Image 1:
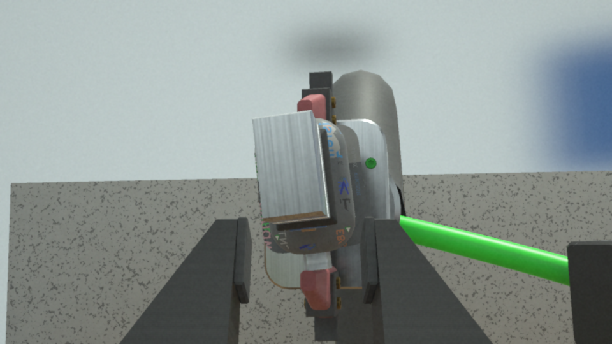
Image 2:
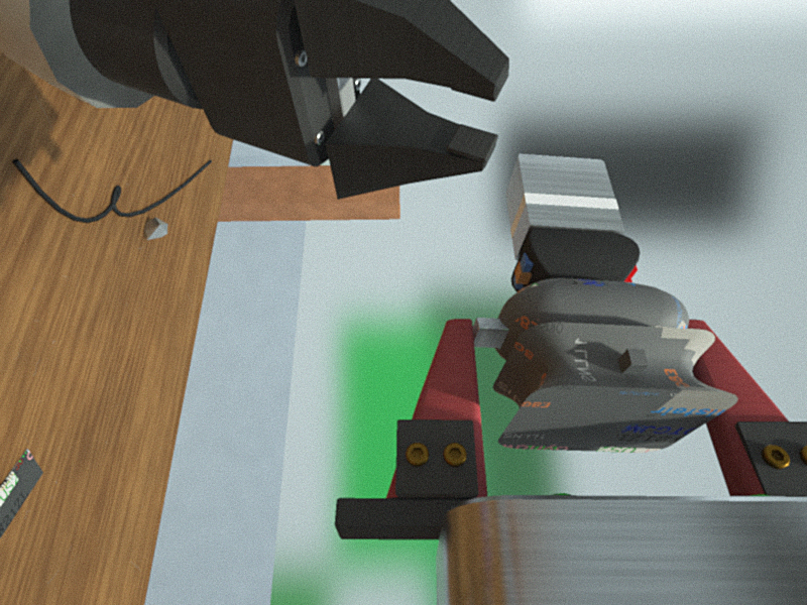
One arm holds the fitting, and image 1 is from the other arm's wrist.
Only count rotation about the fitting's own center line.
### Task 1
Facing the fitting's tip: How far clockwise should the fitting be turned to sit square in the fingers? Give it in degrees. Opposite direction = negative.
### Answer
5

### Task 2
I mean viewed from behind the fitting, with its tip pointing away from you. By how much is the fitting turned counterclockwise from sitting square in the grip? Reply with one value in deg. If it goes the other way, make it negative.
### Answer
-5

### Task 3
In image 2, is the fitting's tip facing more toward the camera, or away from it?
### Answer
away
